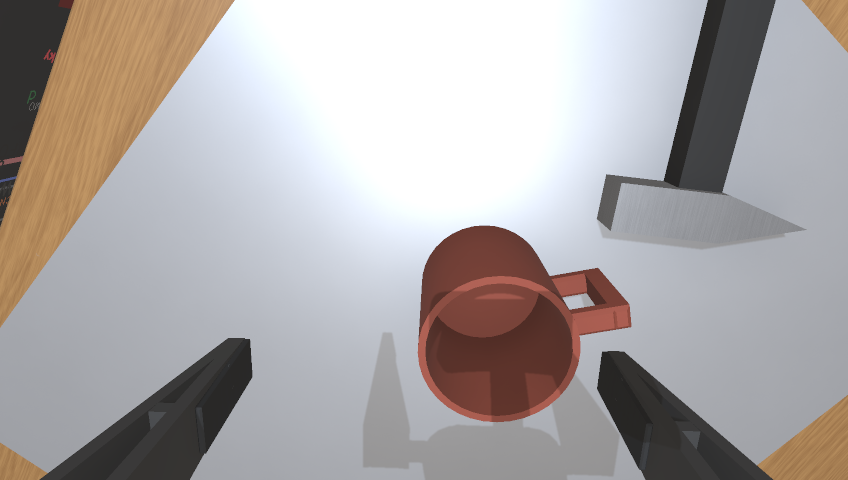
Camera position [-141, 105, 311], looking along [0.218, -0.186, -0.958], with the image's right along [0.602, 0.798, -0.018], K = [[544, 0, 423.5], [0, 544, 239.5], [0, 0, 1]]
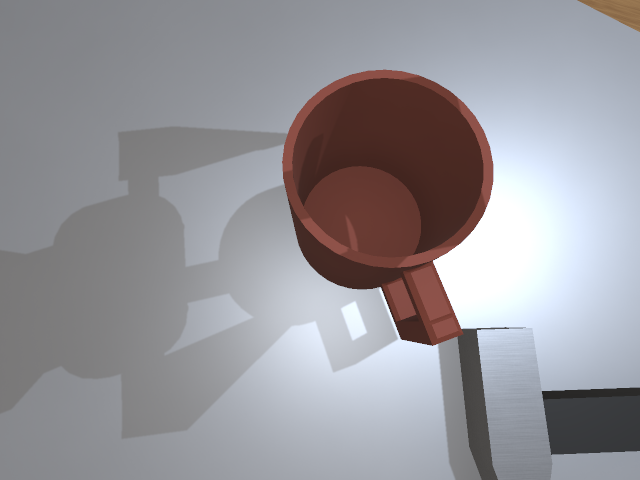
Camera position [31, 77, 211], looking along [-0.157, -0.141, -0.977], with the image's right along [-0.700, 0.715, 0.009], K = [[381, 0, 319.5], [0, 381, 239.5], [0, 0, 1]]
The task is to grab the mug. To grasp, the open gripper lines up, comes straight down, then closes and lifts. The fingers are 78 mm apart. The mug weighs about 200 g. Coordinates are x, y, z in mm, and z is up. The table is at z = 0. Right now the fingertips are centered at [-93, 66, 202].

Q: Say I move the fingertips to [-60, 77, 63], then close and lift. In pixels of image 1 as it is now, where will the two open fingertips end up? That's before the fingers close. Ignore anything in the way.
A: [407, 251] and [571, 257]

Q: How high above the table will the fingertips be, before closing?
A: 63 mm

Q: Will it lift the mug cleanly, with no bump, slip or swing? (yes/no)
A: no

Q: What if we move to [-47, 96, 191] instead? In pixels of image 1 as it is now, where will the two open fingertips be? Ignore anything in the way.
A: [472, 406] and [783, 417]

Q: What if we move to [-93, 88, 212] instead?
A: [314, 325] and [705, 339]

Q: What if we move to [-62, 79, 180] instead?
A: [388, 373] and [677, 383]

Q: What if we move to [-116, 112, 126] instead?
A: [378, 122] and [612, 129]

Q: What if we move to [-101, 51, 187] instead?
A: [203, 336] and [512, 347]

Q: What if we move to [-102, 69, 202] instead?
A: [233, 322] and [587, 334]

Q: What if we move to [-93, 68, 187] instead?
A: [275, 325] and [587, 336]

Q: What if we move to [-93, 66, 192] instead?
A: [265, 337] and [586, 348]
